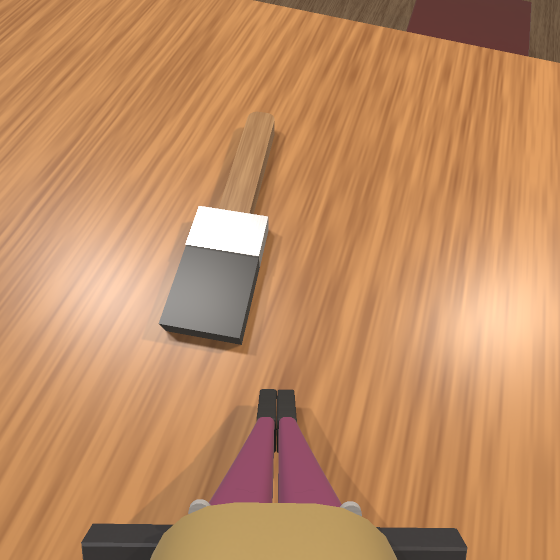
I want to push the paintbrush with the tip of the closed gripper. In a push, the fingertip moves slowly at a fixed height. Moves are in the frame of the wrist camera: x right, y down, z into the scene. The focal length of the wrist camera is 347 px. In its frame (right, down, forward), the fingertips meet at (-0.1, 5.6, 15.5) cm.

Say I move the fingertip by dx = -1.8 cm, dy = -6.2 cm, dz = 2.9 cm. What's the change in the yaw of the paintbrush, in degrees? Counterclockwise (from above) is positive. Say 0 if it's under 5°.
-10

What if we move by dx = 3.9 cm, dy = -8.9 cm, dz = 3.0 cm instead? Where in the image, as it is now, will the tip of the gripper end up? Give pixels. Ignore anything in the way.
(351, 218)

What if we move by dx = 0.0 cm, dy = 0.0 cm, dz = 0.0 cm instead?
(276, 403)
